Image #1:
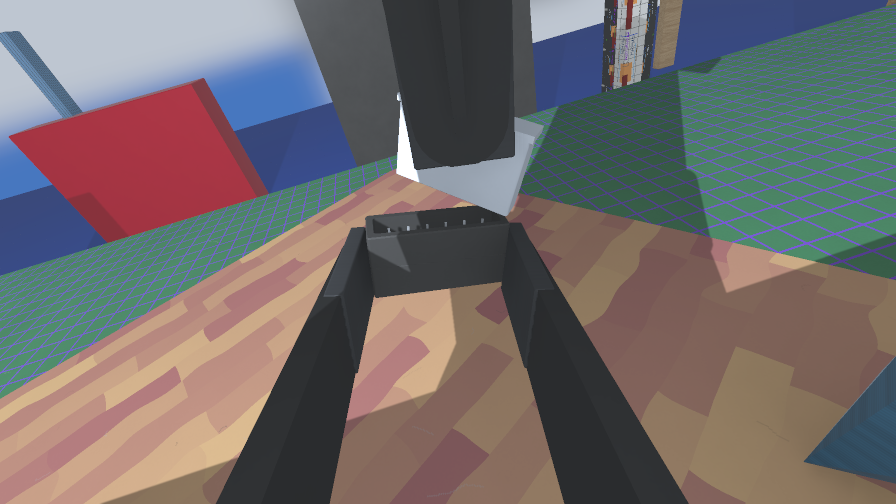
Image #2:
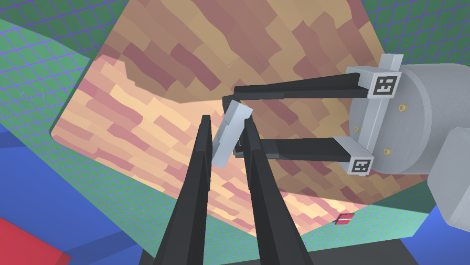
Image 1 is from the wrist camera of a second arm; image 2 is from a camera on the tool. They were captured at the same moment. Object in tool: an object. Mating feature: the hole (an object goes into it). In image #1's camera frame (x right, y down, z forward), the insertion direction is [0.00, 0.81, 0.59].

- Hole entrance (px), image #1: x=436, y=219
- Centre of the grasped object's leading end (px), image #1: x=454, y=188
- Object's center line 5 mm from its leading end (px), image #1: x=456, y=175
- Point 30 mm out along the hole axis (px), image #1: x=436, y=122
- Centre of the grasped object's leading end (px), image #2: x=225, y=126
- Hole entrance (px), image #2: x=236, y=129
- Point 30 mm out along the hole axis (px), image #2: x=241, y=148
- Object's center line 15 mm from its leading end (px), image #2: x=228, y=132
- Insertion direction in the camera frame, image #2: [-0.05, -0.39, 0.92]
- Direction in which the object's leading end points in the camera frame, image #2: [-0.14, -0.26, 0.95]
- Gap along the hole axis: 6.3 mm
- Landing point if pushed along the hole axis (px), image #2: x=225, y=123
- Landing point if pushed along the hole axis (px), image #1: x=453, y=205
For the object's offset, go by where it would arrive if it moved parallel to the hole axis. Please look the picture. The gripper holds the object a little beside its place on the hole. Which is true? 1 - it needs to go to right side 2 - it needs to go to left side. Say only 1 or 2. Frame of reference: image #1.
2
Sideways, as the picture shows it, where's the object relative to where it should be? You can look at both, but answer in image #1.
Too far right
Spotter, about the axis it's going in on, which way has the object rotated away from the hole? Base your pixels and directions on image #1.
Clockwise
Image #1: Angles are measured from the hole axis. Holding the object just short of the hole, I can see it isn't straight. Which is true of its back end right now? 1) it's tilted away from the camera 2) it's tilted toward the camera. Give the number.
2
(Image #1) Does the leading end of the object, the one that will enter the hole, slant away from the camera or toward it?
away
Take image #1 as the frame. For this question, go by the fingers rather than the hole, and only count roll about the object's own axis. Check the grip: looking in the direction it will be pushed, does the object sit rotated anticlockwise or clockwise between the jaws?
It sits rotated clockwise between the jaws.
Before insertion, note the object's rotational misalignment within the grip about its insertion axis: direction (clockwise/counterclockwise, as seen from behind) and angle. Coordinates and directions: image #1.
Clockwise, 27°
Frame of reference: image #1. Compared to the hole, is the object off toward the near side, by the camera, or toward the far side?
Toward the far side, 8.7 mm.
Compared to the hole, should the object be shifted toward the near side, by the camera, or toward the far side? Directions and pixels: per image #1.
Toward the near side, 8.7 mm.
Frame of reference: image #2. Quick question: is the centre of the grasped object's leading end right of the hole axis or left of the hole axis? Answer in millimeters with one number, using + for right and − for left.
-7.7
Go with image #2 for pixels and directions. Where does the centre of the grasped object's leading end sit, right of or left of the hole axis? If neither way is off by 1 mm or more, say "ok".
Left
